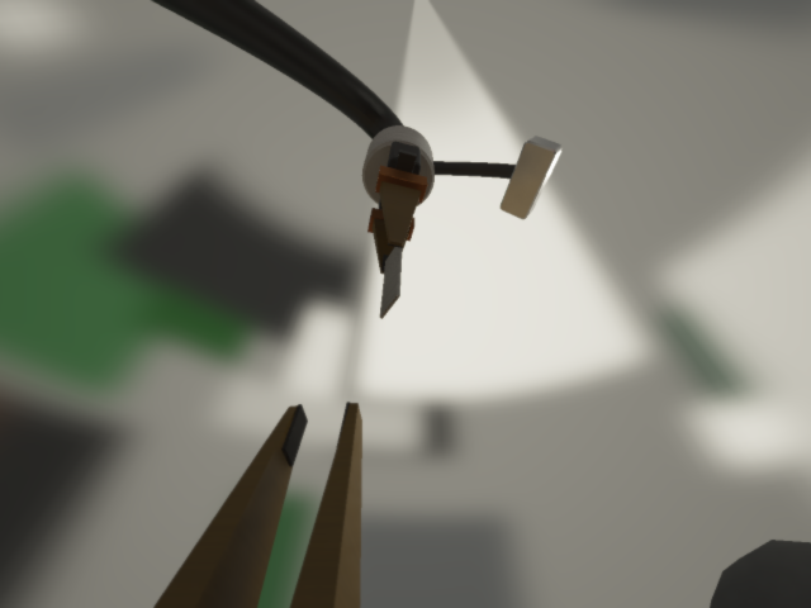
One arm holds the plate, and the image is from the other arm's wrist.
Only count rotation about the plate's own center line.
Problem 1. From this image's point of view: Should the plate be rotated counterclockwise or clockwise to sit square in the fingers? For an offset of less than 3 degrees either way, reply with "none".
counterclockwise
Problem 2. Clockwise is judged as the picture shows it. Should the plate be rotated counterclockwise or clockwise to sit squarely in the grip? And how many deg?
counterclockwise, 16.0 degrees
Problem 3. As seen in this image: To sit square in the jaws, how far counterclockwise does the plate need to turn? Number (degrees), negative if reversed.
16.0
